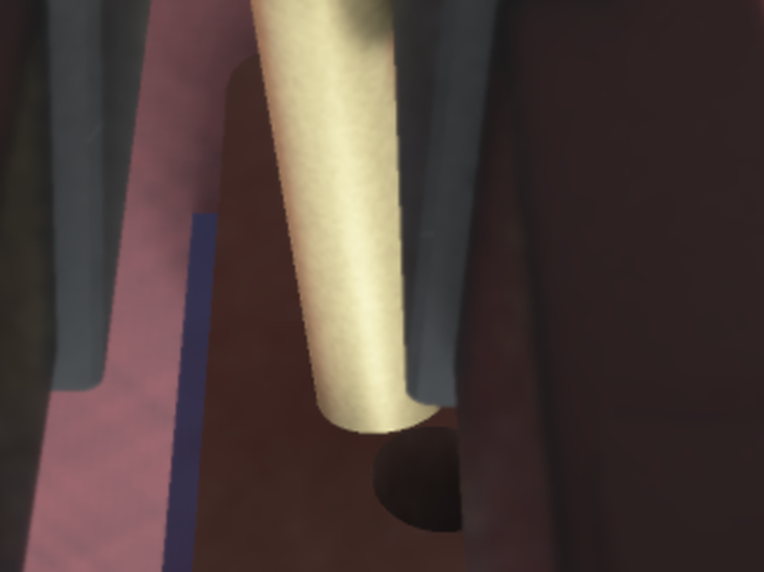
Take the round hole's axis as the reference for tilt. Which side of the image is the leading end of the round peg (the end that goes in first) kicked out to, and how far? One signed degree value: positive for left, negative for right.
-12°
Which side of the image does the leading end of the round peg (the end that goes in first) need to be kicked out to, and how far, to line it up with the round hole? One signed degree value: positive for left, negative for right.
12°
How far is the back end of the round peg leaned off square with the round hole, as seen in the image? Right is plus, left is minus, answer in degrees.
-12°
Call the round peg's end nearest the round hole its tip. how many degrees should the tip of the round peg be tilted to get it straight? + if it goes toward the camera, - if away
-10°
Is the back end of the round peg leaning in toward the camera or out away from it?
away
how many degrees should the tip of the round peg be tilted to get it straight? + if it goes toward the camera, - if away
-10°
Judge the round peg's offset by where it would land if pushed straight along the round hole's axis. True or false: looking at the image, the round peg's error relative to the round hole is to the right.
False
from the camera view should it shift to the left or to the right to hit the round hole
to the right
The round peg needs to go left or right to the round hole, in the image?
Right
